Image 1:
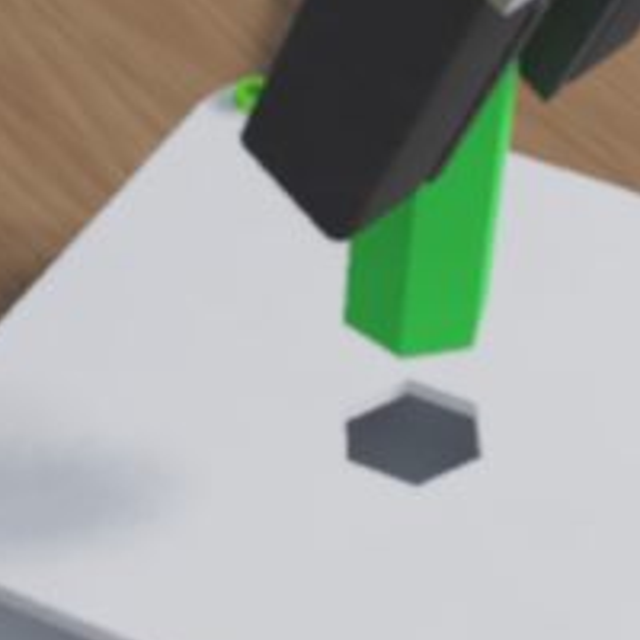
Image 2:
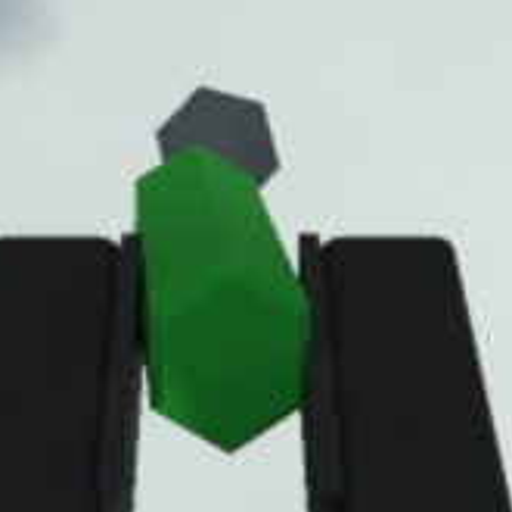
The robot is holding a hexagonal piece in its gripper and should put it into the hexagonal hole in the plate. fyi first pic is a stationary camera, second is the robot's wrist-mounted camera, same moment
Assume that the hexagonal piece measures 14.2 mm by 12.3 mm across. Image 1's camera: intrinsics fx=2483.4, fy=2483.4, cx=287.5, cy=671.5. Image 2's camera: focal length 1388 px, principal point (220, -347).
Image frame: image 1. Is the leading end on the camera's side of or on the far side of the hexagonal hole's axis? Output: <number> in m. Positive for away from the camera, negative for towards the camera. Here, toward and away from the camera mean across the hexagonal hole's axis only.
-0.0031

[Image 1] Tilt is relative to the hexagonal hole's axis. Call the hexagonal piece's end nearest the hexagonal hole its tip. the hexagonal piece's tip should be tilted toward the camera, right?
no

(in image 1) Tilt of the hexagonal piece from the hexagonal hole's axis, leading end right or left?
Left

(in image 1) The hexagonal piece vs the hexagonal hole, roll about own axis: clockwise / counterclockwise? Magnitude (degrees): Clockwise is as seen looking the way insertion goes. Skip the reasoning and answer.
Clockwise, 15°

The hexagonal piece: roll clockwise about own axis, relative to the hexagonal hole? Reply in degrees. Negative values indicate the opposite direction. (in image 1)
15
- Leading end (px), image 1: (414, 320)
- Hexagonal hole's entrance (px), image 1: (412, 431)
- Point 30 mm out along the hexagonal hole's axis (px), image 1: (421, 190)
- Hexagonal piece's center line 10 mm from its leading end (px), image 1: (423, 231)
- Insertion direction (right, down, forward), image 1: [0.01, 0.64, 0.77]
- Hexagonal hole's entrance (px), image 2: (217, 151)
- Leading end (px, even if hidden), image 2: (193, 211)
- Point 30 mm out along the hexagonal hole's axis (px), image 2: (217, 229)
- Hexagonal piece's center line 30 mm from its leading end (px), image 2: (219, 315)
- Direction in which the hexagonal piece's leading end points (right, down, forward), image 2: [-0.09, 0.11, 0.99]
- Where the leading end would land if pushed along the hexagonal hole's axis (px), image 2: (195, 168)
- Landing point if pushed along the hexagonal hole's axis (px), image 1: (409, 454)
